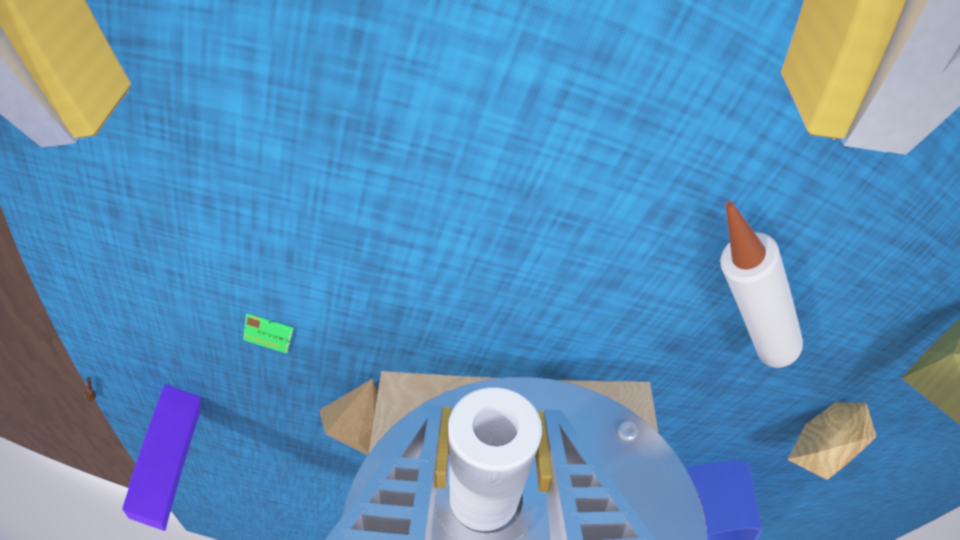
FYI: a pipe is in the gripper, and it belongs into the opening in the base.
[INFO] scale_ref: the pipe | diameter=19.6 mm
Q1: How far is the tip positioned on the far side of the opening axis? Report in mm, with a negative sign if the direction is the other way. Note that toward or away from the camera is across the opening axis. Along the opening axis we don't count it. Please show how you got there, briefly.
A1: Tip at x=483, y=498, opening at x=486, y=498
Gap along the axis ≈ 0.2 mm
Pushed straight in, it lands at x=483, y=499
Its miss has a component of 0.5 px towards the camera
Scale that way ≈ 3.2 px/mm
Offset = 0.5 / 3.2 = 0.2 mm
=> -0.2
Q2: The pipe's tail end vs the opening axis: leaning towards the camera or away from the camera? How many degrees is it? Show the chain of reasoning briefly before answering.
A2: If it were straight, the pipe would be seen about 19° from end-on
It's seen about 19° from end-on
Its tail end leans 19 - 19 = 0°
=> 0°
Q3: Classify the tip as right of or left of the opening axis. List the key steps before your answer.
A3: Tip at x=483, y=498, opening at x=486, y=498
Gap along the axis ≈ 0.2 mm
Pushed straight in, it lands at x=483, y=499
Its miss has a component of 2.6 px left
Scale that way ≈ 3.47 px/mm
Offset = 2.6 / 3.47 = 0.7 mm
=> Left
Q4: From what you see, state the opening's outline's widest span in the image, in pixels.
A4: 73
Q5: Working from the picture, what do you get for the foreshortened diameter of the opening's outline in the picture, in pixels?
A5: 67
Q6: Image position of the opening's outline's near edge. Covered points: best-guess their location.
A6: x=480, y=532
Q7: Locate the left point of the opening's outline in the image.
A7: x=450, y=492
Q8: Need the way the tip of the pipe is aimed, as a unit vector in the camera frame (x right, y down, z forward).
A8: [-0.04, 0.68, 0.73]
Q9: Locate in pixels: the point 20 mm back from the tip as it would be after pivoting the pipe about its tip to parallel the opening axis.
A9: x=487, y=474
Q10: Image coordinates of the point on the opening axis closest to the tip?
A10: x=486, y=498
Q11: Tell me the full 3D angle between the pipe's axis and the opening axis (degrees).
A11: 0
